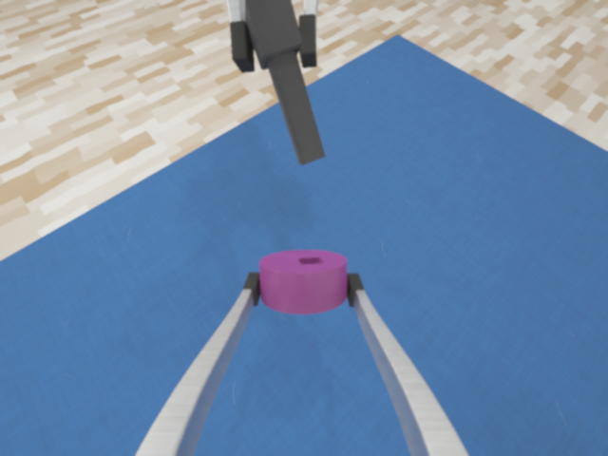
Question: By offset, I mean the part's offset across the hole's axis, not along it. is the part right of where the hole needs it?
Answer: yes
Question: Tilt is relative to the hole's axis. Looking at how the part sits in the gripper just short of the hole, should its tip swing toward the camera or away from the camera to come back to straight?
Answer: Its tip should swing 14° toward the camera.
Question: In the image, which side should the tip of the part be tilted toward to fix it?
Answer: Left
